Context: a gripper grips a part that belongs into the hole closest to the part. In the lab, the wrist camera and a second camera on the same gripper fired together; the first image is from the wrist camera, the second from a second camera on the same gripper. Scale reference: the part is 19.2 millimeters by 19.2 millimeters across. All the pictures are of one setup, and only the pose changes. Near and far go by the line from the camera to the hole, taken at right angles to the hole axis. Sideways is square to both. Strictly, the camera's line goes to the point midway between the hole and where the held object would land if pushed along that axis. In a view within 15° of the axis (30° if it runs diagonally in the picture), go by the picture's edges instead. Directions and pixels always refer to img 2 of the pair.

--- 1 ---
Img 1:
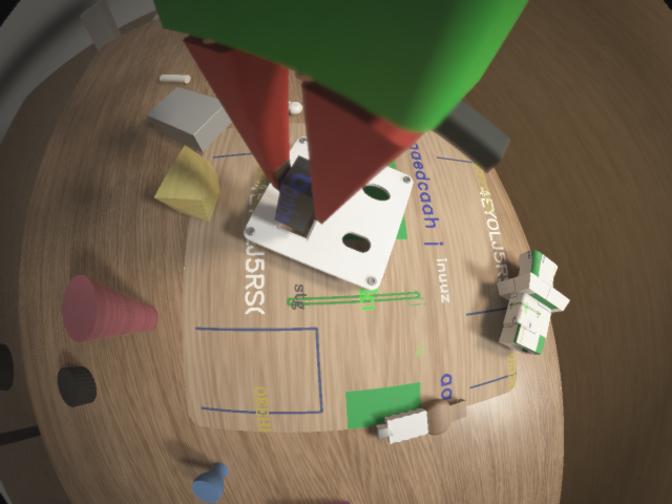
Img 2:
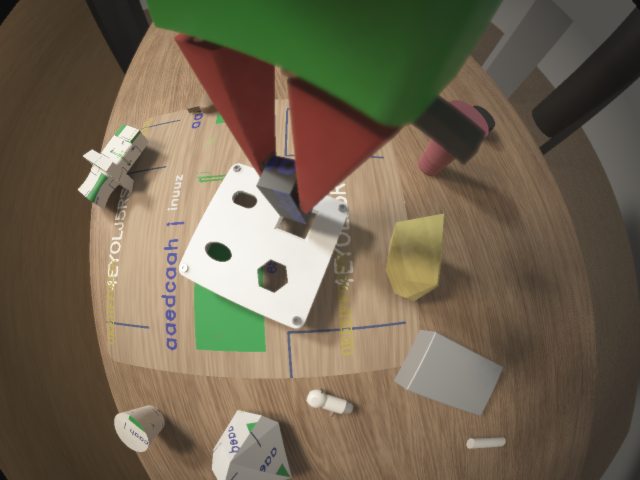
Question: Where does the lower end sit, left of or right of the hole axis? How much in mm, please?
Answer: right, 1.2 mm
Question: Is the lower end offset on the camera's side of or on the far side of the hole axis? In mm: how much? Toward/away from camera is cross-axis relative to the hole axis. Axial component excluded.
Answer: far side, 3.4 mm
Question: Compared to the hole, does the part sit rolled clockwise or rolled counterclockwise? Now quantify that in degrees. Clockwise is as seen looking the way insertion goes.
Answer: counterclockwise, 1 degree
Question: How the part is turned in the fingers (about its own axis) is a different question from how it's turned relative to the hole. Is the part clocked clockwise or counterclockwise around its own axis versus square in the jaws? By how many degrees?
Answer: counterclockwise, 19 degrees

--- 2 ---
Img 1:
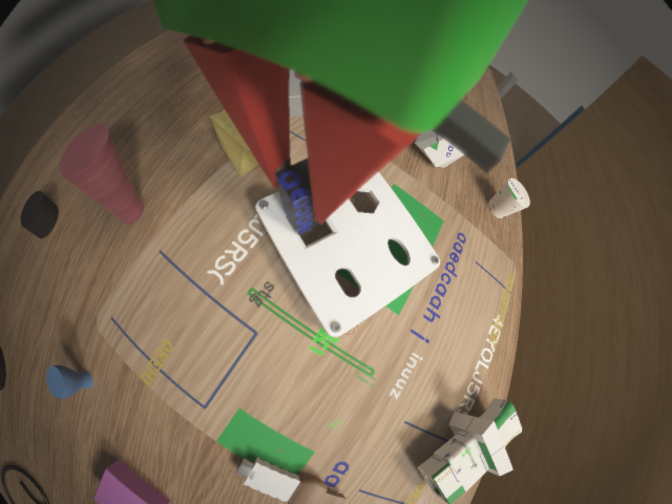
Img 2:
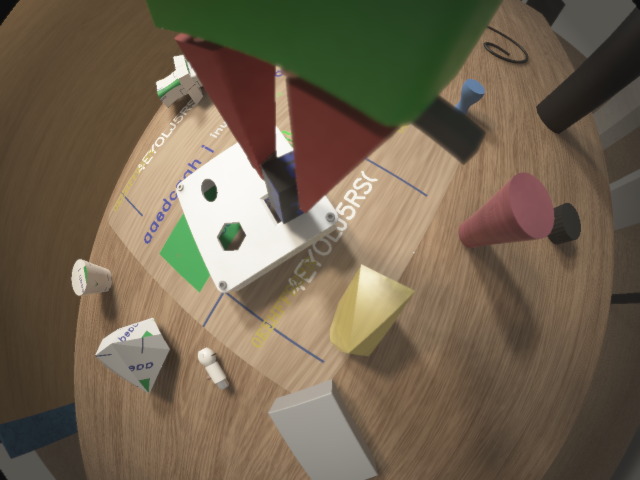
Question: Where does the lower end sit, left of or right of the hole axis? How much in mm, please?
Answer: right, 2.7 mm
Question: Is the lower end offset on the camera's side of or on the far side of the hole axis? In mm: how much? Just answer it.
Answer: camera's side, 5.9 mm
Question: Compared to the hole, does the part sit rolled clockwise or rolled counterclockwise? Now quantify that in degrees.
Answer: 0 degrees
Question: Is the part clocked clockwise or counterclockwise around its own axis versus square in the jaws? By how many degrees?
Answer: clockwise, 19 degrees

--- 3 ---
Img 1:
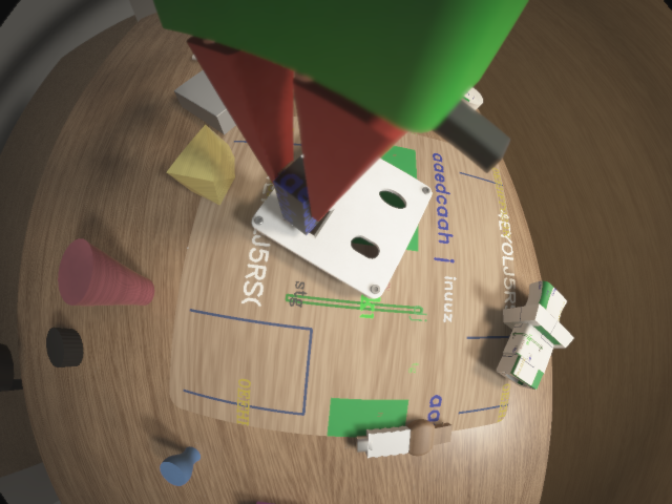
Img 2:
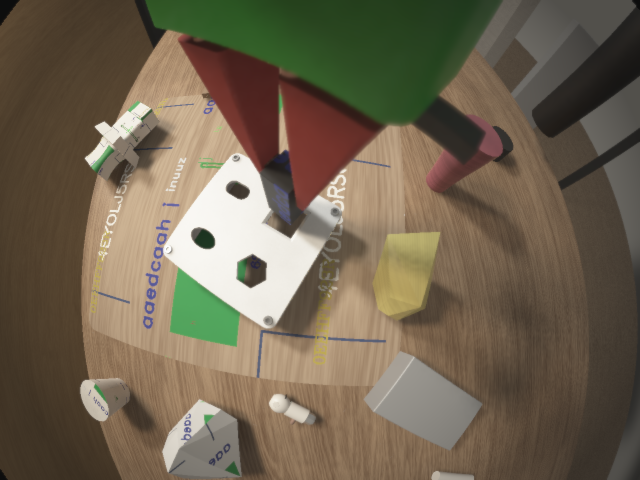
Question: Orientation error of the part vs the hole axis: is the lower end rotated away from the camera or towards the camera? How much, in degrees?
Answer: 0 degrees
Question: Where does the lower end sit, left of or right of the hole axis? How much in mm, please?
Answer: right, 3.1 mm
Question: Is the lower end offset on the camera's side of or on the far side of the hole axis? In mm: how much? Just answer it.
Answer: far side, 4.5 mm
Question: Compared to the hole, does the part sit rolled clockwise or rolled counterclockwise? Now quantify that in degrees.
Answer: clockwise, 8 degrees
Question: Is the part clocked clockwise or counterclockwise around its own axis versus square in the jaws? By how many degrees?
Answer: 0 degrees

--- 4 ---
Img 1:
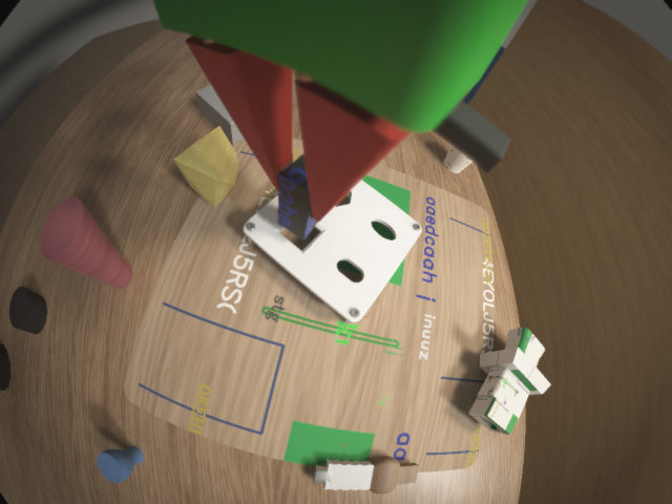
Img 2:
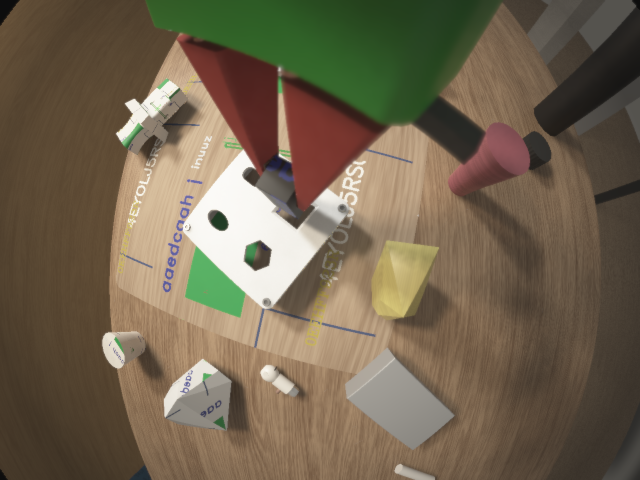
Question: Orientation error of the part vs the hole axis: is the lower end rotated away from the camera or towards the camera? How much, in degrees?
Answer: away, 2 degrees
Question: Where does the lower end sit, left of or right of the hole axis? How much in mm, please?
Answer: right, 2.7 mm
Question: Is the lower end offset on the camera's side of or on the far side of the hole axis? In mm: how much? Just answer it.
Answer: far side, 1.2 mm
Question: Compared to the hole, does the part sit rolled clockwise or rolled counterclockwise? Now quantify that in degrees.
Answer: counterclockwise, 7 degrees
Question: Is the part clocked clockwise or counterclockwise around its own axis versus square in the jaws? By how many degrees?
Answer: counterclockwise, 7 degrees
